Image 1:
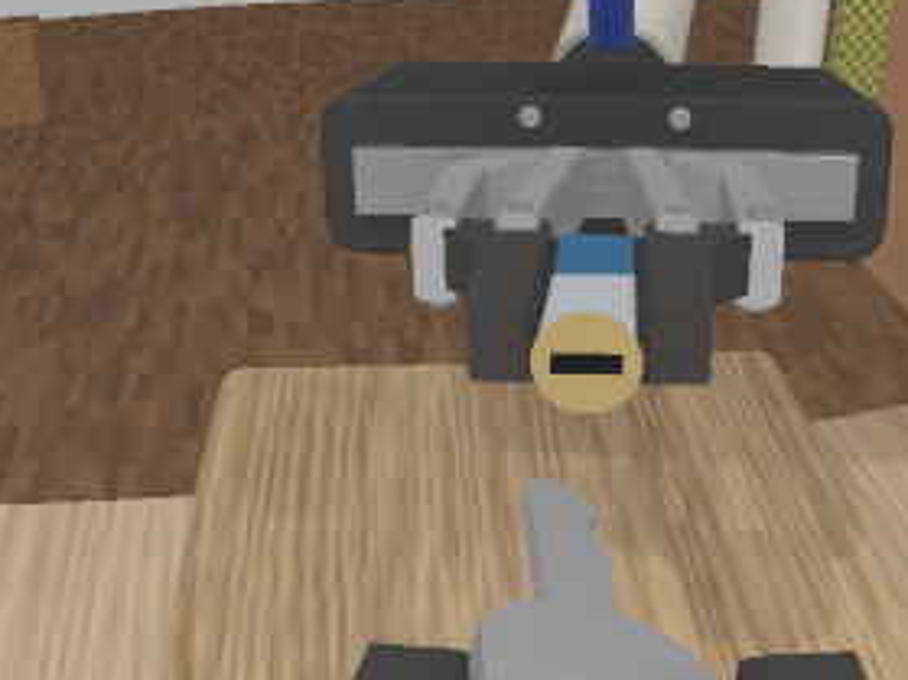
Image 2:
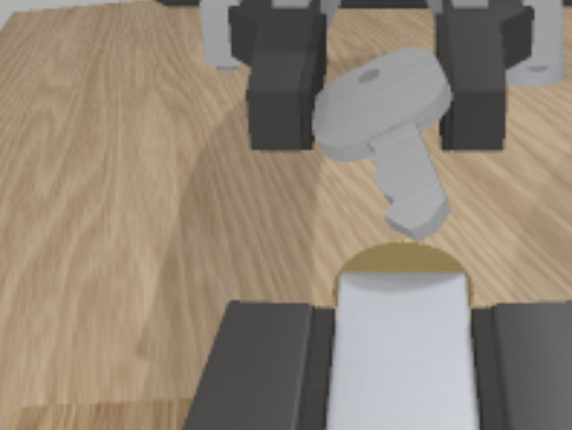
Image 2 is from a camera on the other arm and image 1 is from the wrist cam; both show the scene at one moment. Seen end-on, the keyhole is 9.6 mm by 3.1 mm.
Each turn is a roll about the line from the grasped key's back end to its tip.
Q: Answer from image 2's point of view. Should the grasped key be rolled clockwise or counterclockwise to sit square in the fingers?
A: Clockwise
